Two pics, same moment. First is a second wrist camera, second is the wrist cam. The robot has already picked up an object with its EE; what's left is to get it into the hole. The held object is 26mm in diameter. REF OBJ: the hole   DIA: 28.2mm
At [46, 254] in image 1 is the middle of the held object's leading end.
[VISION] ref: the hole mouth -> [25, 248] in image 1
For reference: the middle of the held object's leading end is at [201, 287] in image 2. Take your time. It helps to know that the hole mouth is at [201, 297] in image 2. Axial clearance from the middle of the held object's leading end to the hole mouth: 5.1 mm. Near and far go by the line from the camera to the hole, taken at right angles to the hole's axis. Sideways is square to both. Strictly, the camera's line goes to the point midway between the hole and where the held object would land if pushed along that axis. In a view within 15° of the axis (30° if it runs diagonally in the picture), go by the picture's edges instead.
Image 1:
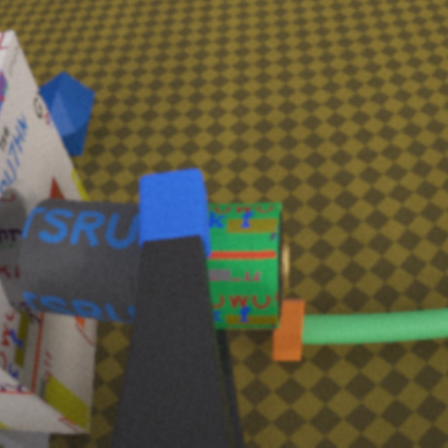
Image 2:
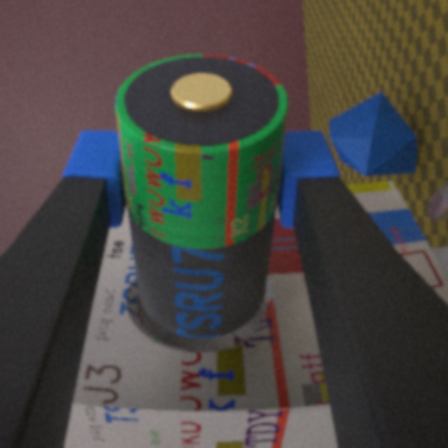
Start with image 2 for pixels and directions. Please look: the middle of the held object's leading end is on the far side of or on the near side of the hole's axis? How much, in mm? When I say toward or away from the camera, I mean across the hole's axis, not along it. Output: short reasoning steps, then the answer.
Image 2: tip at [201, 287], hole at [201, 297]
Image 1: tip at [46, 254], hole at [25, 248]
Let g be the gap along the axis, d the offset away from image 2's camera, and s the offset to the right in image 2
s ≈ 0.1 mm
In image 2 it looks 2.2 mm out along the axis: 0.7 g + 0.72 d = 2.2
In image 1 it looks 1.7 mm across the axis (down is positive): -0.84 d + 0.54 s = 1.7
Solving: g = 5.2 mm, d = -2.0 mm
So: Near side, 2.0 mm
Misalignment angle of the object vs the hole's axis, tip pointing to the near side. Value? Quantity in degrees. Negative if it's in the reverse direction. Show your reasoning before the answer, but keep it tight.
If it were straight, the object would be seen about 45° from end-on
It's seen about 35° from end-on
Its rear end leans 45 - 35 = 10° to the near side, so its tip points to the far side
So: -10
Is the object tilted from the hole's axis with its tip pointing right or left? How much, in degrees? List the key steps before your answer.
Tip at [201, 287]
50 mm back along its center line: [201, 95]
If it were straight, that would be at [202, 68]
The difference has a component of 0.7 px left
At about 6.34 px/mm, that's 0.7 / 6.34 = 0.1 mm
Its rear end leans asin(0.1 / 50) = 0° that way
So: 0°
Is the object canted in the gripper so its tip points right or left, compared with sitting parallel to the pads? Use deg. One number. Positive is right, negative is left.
0
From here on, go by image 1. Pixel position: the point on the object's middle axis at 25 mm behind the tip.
[157, 264]
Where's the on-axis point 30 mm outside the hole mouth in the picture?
[158, 238]
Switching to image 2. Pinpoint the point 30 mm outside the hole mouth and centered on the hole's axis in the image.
[201, 187]
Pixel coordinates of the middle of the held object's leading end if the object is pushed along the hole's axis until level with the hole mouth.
[201, 303]
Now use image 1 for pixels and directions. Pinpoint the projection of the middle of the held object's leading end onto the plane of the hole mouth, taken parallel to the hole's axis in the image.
[24, 255]
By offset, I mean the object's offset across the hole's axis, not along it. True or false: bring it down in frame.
False
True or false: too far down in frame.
True
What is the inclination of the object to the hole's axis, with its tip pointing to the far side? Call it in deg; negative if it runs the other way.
6
